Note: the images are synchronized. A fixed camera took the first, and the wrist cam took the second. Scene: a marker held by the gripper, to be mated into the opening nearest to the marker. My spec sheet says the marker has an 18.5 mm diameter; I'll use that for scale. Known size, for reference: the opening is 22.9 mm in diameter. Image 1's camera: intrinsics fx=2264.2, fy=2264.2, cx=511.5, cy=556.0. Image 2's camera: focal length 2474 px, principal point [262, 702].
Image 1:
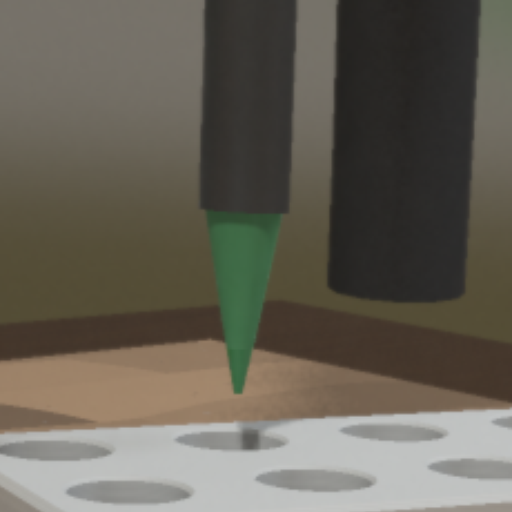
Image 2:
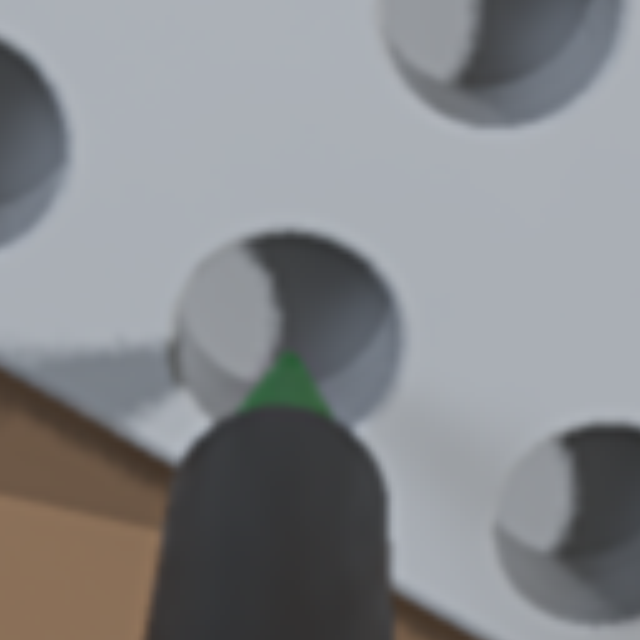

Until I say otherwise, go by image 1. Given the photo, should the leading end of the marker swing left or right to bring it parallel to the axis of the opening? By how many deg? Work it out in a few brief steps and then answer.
Leading end at [238, 393]
50 mm back along its center line: [246, 148]
If it were straight, that would be at [246, 149]
The difference has a component of 0.5 px left
At about 4.98 px/mm, that's 0.5 / 4.98 = 0.1 mm
Its tail end leans asin(0.1 / 50) = 0° that way
So: 0°
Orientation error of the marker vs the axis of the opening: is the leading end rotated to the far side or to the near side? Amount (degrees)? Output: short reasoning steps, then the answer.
If it were straight, the marker would be seen about 80° from end-on
It's seen about 82° from end-on
Its tail end leans 82 - 80 = 2° to the far side, so its leading end points to the near side
So: 2° to the near side
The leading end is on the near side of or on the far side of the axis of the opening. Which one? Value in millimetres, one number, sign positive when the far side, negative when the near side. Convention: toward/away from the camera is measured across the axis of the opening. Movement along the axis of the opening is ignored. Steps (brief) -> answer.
Image 1: leading end at [238, 393], opening at [230, 438]
Image 2: leading end at [289, 359], opening at [288, 345]
Let g be the gap along the axis, d the offset away from image 1's camera, and s the offset to the right in image 1
s ≈ 1.3 mm
In image 1 it looks 9.4 mm out along the axis: 0.98 g + 0.2 d = 9.4
In image 2 it looks 0.0 mm across the axis (right is positive): -0.86 d - 0.51 s = 0.0
Solving: g = 9.7 mm, d = -0.8 mm
So: -0.8
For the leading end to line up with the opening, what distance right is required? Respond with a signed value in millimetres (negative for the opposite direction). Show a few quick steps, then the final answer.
Leading end at [238, 393], opening at [230, 438]
Gap along the axis ≈ 9.8 mm
Pushed straight in, it lands at [236, 439]
Its miss has a component of 6.4 px right
Scale that way ≈ 4.83 px/mm
Offset = 6.4 / 4.83 = 1.3 mm
So: -1.3
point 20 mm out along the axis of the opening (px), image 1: [233, 343]
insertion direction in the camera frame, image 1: [-0.06, 0.97, 0.24]
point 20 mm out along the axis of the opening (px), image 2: [291, 409]
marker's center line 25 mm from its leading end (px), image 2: [282, 453]
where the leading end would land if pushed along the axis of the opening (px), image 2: [287, 330]
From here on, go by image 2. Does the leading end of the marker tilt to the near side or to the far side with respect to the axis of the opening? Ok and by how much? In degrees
1° to the near side
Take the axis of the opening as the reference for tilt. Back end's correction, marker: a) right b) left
a
